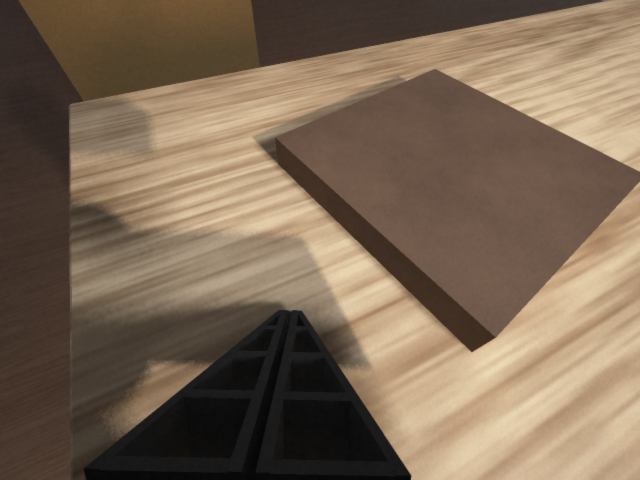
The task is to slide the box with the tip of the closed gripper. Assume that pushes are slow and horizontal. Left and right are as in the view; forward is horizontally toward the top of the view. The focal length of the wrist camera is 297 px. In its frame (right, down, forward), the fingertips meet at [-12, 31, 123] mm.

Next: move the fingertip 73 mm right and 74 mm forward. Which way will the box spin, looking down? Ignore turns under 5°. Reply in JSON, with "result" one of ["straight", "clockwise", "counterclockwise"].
{"result": "straight"}

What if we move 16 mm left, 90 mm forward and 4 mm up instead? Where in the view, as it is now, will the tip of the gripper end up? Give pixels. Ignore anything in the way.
[271, 161]

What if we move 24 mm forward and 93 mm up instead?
[271, 32]
